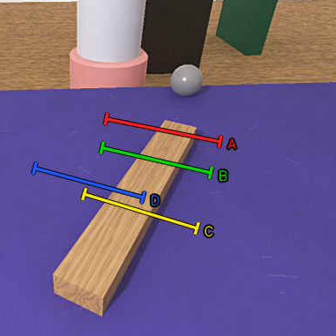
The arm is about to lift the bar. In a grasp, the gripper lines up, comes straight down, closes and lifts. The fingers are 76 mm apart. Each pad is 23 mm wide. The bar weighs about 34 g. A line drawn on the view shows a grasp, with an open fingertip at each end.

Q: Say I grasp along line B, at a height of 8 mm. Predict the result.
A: It's held firmly, and lifts cleanly.
